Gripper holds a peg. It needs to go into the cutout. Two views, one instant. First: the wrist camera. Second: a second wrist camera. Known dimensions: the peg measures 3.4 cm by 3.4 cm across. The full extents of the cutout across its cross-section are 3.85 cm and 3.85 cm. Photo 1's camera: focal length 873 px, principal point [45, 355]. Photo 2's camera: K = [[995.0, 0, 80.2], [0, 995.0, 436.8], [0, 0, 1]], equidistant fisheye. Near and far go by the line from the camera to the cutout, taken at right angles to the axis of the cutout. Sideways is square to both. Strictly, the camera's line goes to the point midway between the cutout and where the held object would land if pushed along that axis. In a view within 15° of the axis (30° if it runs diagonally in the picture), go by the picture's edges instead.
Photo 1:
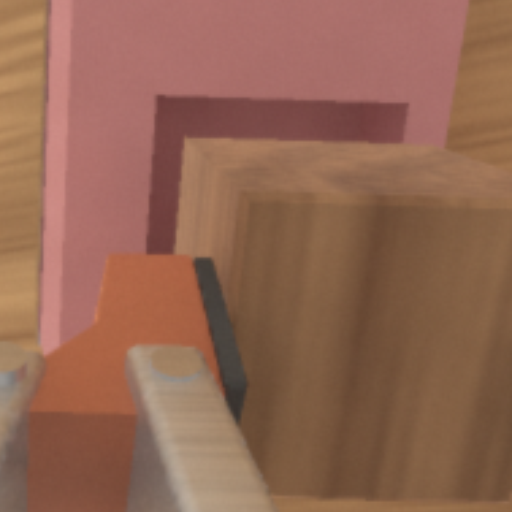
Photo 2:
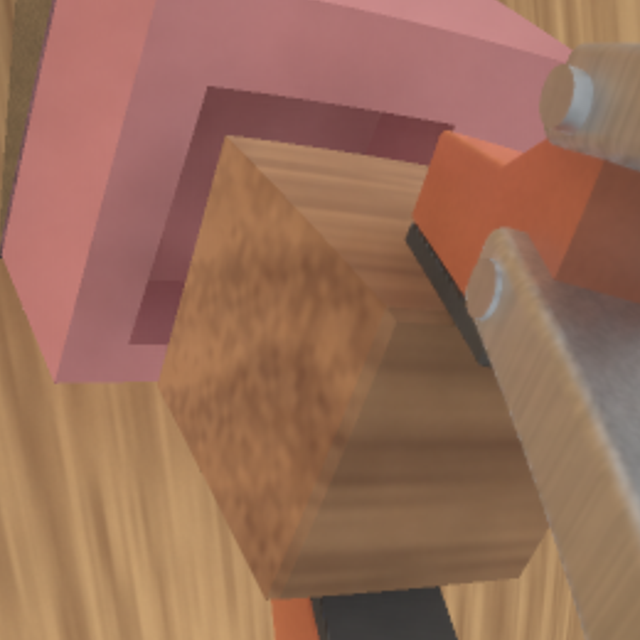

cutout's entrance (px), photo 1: [270, 228]
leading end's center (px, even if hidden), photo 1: [290, 260]
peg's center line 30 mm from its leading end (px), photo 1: [359, 331]
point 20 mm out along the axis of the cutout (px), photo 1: [319, 254]
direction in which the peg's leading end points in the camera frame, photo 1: [0.01, -0.37, 0.93]
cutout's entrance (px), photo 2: [294, 232]
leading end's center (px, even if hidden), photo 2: [310, 274]
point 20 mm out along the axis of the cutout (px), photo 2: [365, 322]
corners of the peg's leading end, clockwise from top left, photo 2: [227, 139], [454, 174], [373, 382], [162, 376]
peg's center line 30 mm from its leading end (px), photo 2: [427, 416]
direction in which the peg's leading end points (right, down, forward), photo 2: [-0.24, -0.61, 0.75]
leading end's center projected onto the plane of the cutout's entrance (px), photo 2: [276, 230]
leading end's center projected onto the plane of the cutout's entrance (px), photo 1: [267, 246]

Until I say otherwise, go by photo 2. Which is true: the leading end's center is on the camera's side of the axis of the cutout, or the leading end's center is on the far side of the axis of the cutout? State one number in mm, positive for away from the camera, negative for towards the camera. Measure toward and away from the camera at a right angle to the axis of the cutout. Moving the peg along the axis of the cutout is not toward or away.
-2.2

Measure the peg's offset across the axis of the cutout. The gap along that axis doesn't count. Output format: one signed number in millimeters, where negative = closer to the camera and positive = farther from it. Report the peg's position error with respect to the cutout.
-2.2

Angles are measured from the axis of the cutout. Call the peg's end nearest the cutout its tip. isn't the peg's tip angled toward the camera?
no

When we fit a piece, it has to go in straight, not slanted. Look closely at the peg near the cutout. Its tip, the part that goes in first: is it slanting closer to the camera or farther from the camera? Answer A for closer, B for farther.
B

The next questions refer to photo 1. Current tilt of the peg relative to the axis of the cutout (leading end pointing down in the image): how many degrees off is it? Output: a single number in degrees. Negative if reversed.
-6
